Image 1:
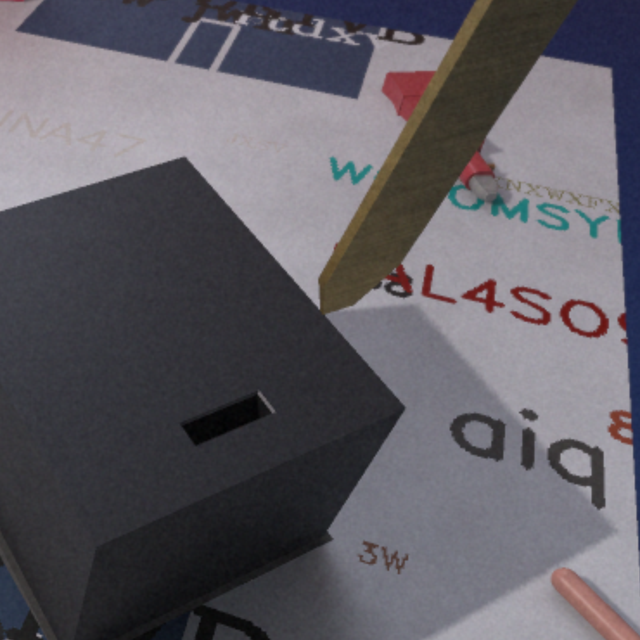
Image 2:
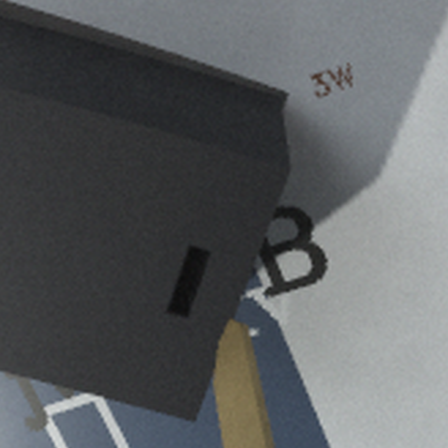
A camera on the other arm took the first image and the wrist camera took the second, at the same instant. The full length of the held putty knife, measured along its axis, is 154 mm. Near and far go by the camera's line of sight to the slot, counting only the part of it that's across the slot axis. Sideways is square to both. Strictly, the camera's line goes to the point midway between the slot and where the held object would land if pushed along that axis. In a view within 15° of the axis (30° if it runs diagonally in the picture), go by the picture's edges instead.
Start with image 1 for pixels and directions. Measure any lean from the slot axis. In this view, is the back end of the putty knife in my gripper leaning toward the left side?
No

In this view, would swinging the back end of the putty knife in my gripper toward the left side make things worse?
No

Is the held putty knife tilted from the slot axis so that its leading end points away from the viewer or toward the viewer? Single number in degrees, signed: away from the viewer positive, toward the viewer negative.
3

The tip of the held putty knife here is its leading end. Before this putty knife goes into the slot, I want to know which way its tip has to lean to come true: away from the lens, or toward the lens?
Toward the lens

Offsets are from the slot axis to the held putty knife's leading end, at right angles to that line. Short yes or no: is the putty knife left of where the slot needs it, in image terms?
No

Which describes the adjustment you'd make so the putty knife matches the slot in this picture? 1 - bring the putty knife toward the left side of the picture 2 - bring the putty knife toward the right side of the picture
1

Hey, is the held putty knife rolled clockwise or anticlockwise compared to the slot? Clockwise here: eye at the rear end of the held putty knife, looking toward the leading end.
Clockwise

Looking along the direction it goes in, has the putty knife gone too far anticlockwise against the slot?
No
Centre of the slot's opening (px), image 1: (228, 417)
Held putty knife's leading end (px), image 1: (337, 308)
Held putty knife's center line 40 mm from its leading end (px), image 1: (484, 70)
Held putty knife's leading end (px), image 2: (226, 331)
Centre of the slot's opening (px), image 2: (189, 282)
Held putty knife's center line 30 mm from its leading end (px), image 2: (244, 427)
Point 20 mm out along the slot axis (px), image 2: (187, 331)
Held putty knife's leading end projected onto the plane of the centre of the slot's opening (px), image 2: (225, 260)
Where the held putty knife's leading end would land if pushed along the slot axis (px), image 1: (280, 427)
